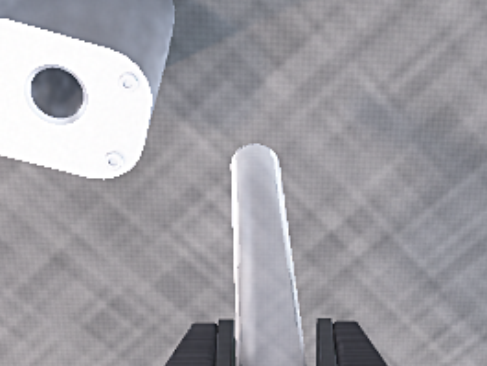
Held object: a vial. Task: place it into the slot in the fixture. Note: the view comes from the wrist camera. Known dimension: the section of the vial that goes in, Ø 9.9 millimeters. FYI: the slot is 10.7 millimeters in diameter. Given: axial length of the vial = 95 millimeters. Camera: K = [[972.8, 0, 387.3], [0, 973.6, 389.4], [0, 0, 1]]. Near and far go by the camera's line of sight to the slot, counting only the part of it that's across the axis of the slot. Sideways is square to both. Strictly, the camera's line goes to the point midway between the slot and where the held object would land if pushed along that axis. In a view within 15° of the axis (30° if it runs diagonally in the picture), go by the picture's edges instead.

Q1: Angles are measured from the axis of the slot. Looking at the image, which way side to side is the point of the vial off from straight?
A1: Left
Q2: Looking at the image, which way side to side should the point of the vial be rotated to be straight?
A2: Right
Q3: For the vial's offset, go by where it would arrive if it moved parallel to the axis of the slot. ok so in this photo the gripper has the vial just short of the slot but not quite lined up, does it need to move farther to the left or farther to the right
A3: farther to the left
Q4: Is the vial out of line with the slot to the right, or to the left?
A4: right
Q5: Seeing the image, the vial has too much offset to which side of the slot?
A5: The right
